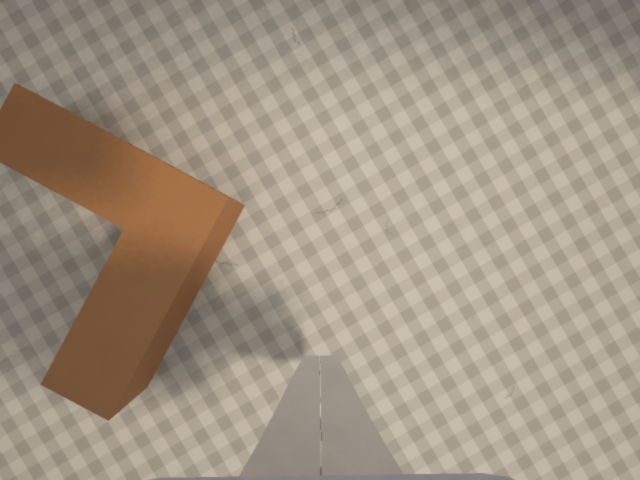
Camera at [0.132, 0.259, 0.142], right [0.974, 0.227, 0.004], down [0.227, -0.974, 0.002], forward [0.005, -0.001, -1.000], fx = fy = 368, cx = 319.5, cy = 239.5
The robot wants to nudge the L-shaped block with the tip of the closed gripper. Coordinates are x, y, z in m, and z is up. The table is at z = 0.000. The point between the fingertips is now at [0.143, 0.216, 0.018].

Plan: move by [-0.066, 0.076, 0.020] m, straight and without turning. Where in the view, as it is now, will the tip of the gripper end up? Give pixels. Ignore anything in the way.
[154, 81]

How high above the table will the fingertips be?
0.039 m

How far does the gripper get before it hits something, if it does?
All the way
